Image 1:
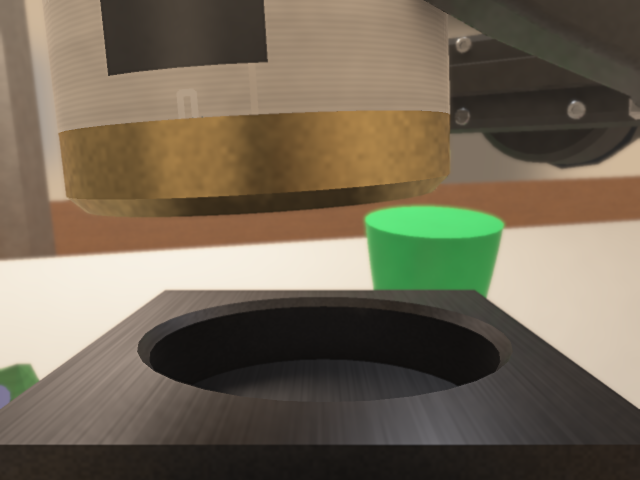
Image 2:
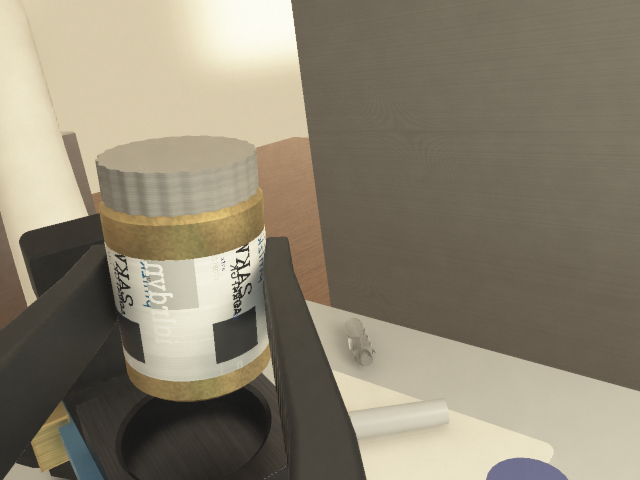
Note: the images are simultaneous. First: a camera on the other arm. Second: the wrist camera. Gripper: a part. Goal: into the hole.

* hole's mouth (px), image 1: [324, 333]
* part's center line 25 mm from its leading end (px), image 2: [194, 295]
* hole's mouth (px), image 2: [195, 425]
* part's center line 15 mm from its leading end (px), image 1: [256, 80]
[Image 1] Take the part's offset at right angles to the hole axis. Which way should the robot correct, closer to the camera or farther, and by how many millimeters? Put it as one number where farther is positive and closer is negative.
+5.9 mm
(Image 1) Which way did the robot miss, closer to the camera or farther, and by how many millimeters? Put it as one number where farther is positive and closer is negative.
-5.9 mm
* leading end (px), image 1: [264, 196]
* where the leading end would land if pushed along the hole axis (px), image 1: [265, 345]
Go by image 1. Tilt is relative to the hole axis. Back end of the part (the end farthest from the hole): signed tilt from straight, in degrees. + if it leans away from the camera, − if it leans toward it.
-2.4°
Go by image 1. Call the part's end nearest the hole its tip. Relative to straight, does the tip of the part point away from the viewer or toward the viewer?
away
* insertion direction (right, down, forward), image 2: [0.03, 0.90, 0.44]
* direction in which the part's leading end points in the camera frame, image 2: [0.01, 0.92, 0.38]
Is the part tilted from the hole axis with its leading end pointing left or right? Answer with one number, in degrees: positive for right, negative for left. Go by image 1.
+3.2
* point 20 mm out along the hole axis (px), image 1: [324, 197]
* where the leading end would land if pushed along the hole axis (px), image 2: [208, 405]
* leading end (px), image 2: [201, 360]
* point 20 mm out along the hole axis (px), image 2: [187, 379]
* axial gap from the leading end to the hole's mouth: 20.3 mm
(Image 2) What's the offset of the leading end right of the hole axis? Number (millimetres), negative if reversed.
+5.7
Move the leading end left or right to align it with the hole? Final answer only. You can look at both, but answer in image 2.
left
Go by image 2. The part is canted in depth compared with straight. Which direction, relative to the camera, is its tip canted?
Toward the camera
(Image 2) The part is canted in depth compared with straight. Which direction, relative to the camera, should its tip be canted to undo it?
Away from the camera
